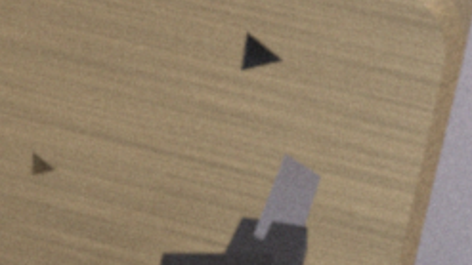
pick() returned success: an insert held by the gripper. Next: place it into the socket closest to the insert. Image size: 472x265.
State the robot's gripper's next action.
Twist the insert 7.0° clockwise, as seen from its back end. Move the insert 9 mm to the left and 4 mm further from the camera. Then guide it straight in.

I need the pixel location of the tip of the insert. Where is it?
[297, 172]

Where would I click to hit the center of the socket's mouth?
[257, 54]

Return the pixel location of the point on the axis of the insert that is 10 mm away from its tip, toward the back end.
[274, 233]

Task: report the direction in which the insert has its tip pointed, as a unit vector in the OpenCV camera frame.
[0.25, -0.47, 0.85]

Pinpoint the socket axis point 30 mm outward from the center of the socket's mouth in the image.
[185, 210]

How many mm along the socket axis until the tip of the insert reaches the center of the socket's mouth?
23 mm

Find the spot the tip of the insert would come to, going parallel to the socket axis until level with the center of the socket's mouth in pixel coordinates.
[339, 57]
